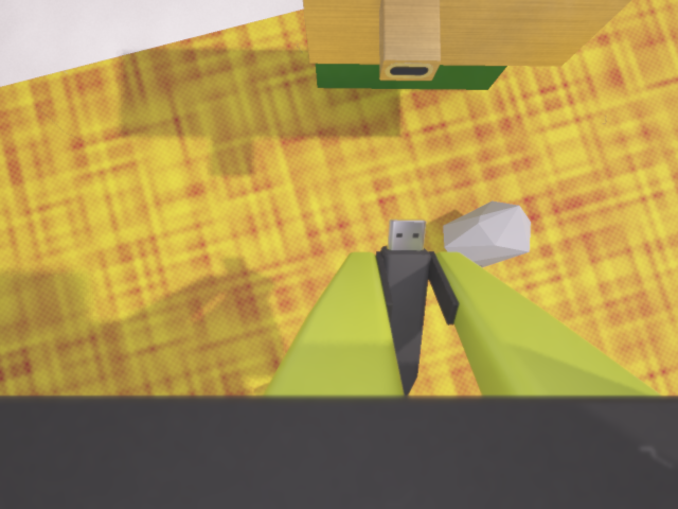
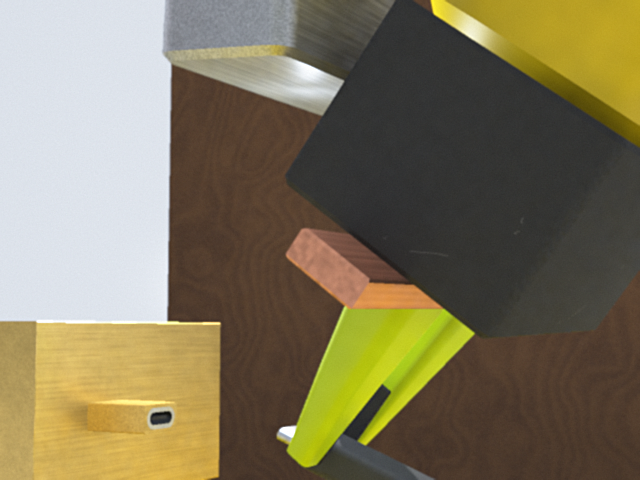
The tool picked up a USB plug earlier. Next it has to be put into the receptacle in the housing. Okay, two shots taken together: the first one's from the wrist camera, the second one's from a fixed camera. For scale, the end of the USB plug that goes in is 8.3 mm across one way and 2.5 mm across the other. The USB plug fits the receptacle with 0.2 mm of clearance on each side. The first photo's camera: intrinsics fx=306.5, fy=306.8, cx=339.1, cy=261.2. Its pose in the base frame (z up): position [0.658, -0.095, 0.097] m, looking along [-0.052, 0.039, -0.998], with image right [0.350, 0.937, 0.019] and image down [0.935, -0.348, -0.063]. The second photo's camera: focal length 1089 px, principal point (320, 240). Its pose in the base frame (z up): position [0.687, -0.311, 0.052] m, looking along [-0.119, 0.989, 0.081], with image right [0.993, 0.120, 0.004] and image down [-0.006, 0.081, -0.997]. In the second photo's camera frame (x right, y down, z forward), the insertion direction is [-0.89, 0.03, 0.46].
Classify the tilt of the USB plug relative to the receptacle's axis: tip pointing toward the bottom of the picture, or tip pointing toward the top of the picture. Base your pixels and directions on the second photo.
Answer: Up

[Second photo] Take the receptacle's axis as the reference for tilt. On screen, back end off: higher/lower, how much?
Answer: Lower, 21°

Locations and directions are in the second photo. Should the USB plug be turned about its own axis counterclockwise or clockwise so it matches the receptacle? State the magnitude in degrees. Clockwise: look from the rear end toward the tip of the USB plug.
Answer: Clockwise, 1°

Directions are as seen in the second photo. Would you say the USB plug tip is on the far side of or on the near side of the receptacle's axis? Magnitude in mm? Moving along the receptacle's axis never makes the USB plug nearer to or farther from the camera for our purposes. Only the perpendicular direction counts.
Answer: 0 mm
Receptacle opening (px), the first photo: (409, 70)
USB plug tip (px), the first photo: (407, 219)
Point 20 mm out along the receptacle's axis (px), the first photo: (410, 157)
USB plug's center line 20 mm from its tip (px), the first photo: (400, 301)
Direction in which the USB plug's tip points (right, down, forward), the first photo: [0.01, -0.95, -0.30]
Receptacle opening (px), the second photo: (160, 417)
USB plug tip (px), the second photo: (286, 431)
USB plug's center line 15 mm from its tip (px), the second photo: (343, 461)
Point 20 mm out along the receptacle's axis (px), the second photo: (234, 421)
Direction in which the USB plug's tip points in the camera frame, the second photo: [-0.82, -0.33, 0.46]
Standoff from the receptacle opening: 33 mm
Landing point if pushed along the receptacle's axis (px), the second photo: (159, 425)
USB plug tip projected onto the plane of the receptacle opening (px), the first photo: (405, 75)

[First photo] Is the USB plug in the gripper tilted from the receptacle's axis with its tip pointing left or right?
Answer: Right

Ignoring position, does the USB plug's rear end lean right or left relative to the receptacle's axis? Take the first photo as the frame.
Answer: Left
